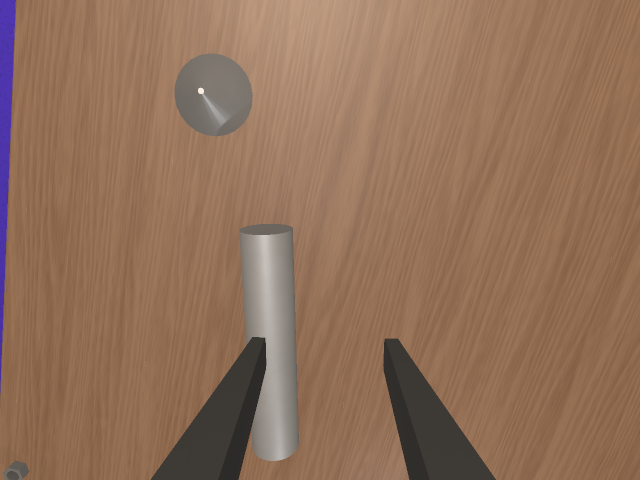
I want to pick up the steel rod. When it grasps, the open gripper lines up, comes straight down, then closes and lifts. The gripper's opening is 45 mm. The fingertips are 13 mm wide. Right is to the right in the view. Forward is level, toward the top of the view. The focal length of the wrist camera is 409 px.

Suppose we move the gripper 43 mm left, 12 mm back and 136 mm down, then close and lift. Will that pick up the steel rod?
No
